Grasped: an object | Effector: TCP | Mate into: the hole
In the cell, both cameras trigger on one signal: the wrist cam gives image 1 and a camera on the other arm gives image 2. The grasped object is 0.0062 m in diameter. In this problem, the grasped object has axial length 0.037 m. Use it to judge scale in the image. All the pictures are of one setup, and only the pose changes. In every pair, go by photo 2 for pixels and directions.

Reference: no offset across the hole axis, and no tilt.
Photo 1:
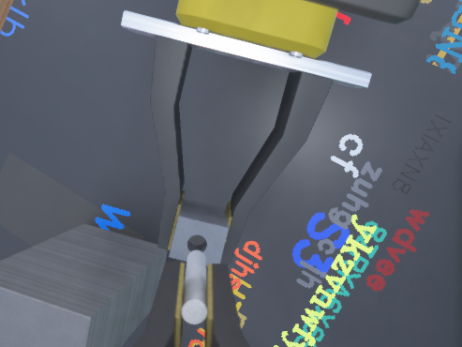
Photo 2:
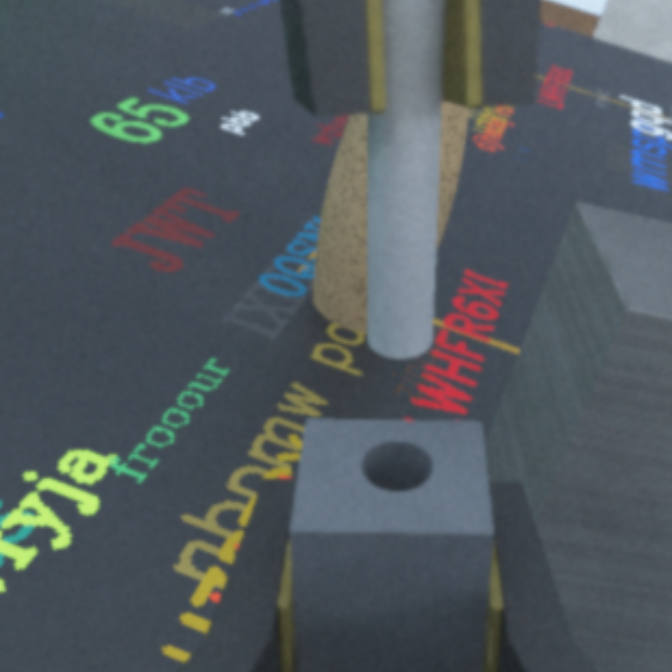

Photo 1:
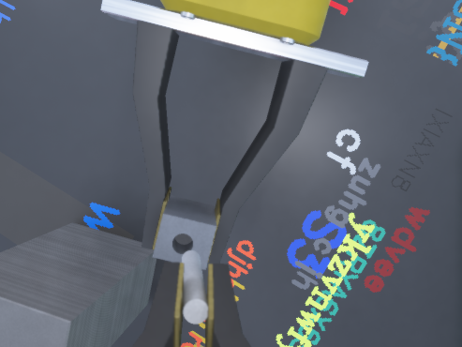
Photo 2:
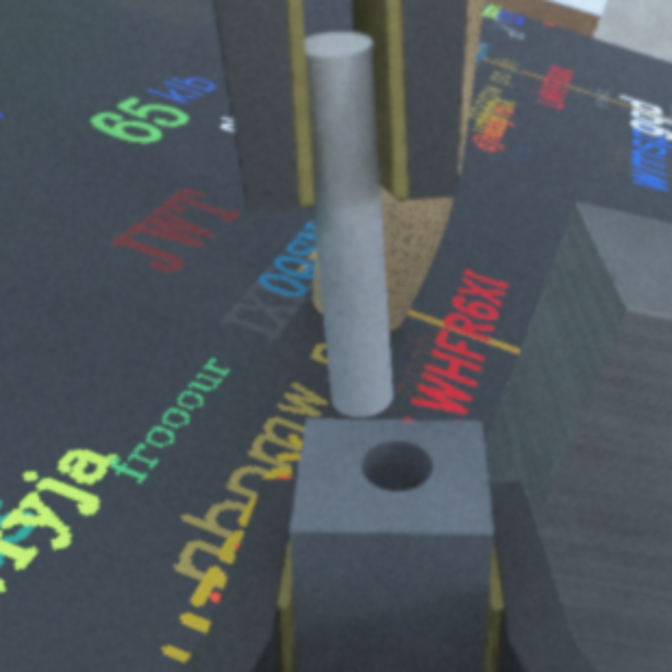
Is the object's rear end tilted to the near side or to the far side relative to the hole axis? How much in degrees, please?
near side, 1°
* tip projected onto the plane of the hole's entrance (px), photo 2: [362, 450]

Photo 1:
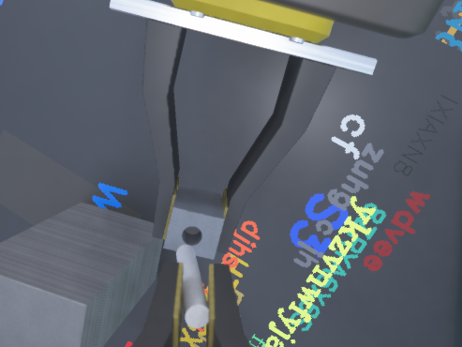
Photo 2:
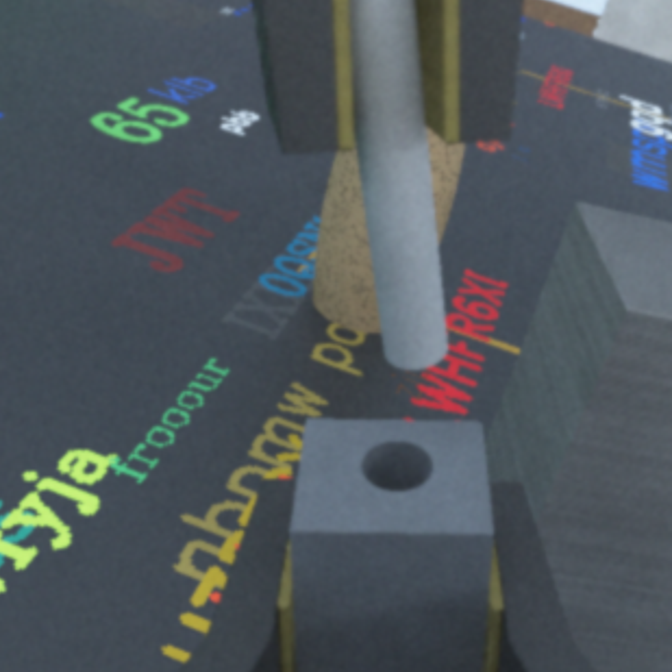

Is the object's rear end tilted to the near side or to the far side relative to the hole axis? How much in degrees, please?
near side, 2°
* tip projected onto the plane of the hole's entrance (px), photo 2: [412, 458]
